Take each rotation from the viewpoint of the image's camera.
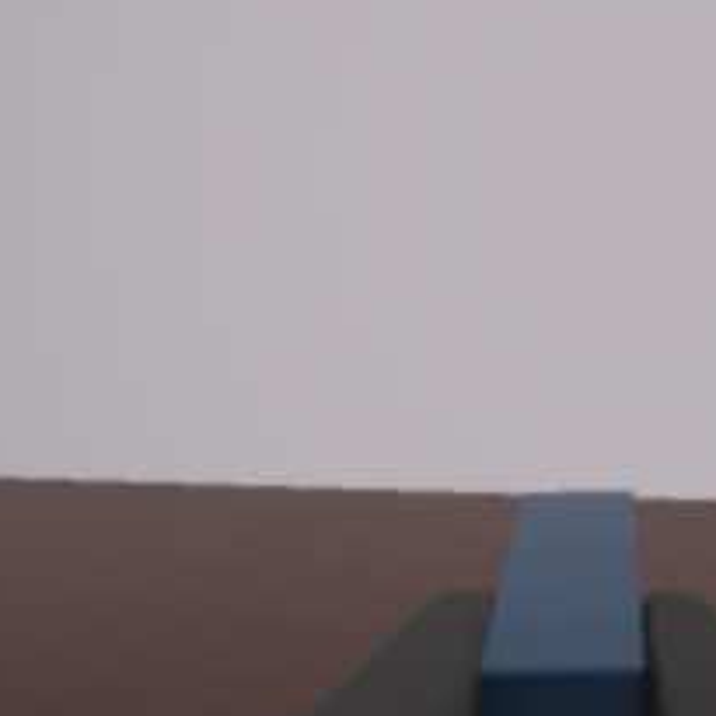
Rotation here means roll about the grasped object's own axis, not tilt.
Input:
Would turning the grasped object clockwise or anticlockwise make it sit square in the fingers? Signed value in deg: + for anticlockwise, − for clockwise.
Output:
-2
